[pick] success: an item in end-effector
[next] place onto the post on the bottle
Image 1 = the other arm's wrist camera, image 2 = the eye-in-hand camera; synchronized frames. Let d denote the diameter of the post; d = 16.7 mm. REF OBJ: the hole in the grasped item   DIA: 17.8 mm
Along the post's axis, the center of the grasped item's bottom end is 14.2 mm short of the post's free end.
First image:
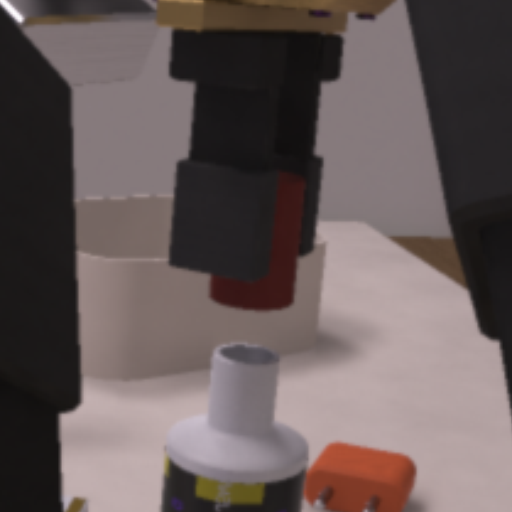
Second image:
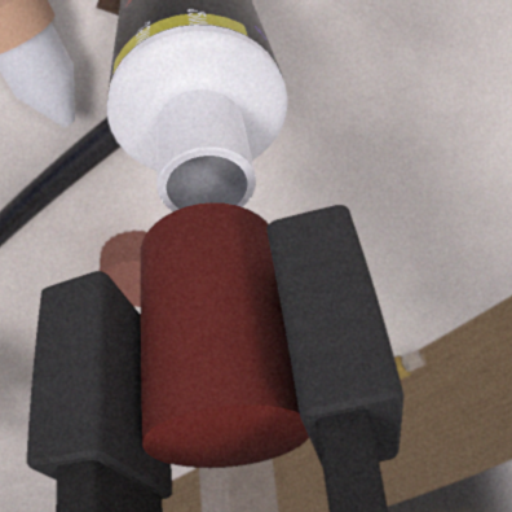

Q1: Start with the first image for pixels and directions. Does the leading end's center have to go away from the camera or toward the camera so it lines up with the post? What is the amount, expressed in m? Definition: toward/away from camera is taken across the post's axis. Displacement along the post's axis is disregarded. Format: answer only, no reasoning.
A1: Away, 0.001 m
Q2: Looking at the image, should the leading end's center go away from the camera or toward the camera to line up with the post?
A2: Away
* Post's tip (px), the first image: (246, 353)
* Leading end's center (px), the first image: (251, 299)
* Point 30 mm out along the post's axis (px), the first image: (257, 234)
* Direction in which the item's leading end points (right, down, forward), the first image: [-0.07, 0.99, 0.12]
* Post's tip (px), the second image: (207, 187)
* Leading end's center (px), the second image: (208, 251)
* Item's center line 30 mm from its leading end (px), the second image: (227, 439)
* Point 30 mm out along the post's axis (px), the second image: (223, 338)
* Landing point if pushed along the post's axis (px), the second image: (202, 189)
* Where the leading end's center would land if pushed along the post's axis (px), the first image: (245, 354)
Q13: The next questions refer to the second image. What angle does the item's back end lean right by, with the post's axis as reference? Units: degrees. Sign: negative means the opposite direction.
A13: 0
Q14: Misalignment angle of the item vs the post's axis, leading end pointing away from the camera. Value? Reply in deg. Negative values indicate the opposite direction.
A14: 0
